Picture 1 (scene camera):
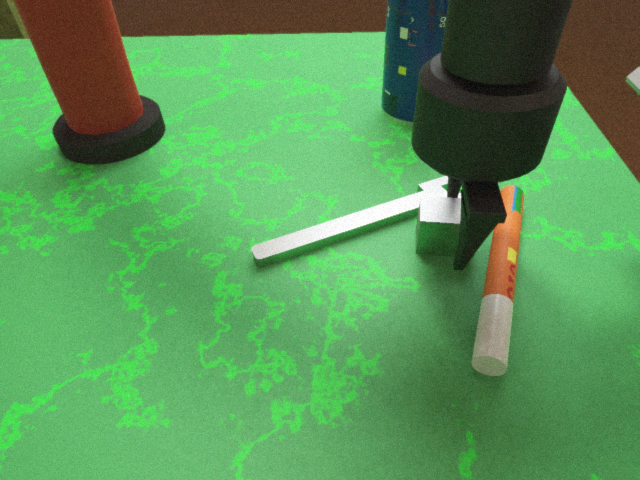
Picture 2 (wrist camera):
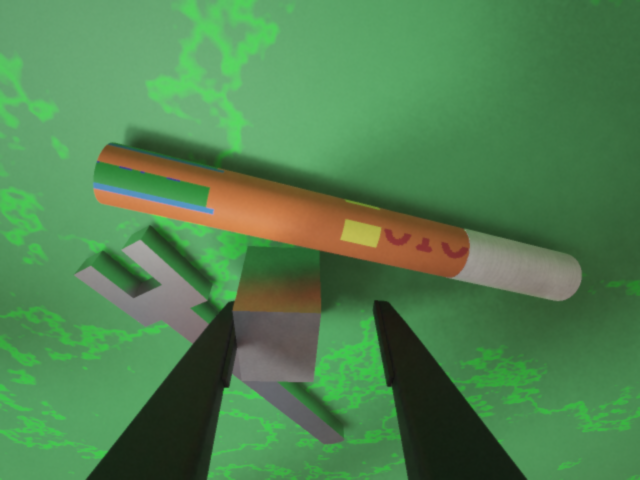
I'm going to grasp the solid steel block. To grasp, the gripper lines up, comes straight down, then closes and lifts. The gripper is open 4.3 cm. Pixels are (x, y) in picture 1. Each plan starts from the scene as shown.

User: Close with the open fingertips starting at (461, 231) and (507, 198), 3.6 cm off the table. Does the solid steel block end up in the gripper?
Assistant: No

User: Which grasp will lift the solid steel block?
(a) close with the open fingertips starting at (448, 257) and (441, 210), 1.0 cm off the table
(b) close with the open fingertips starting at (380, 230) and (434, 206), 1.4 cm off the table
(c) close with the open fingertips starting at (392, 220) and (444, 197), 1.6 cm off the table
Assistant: (a)

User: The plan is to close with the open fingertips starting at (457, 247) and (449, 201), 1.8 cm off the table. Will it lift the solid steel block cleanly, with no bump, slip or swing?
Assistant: Yes.
